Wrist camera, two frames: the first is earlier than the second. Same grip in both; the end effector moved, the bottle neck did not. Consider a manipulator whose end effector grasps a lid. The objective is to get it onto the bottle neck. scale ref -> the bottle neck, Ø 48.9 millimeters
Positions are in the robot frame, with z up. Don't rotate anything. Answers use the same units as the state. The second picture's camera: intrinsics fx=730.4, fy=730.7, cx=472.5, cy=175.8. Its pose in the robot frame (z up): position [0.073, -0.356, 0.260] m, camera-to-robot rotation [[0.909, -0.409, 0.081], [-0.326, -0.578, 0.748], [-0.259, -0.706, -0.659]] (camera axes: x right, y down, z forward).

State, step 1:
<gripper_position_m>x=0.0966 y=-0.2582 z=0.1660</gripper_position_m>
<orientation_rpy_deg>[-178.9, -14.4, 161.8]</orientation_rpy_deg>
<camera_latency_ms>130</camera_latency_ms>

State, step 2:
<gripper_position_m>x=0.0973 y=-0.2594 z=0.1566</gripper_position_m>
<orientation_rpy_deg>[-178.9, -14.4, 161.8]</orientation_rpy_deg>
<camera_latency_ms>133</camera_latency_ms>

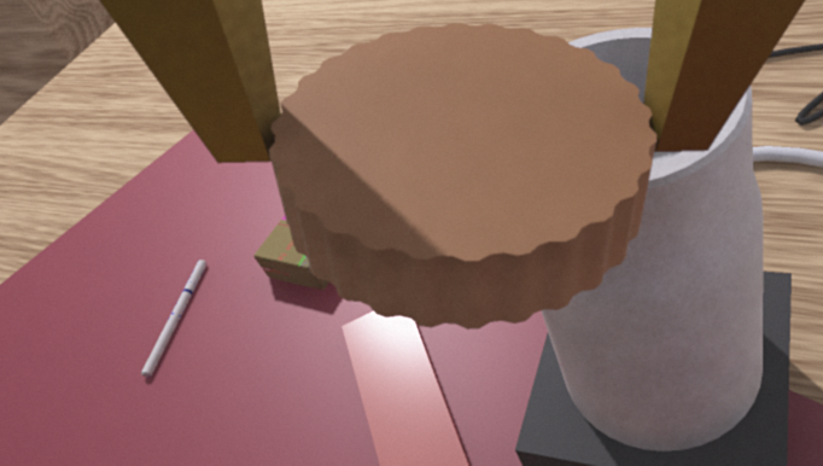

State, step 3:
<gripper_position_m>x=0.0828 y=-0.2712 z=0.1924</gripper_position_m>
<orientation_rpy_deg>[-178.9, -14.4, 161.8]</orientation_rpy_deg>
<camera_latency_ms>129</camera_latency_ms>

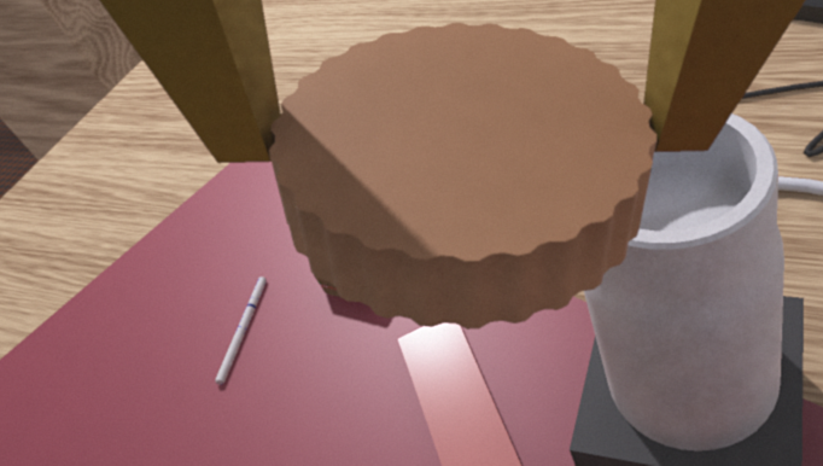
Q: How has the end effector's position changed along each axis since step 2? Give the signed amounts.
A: x=-0.0145 y=-0.0118 z=0.0358
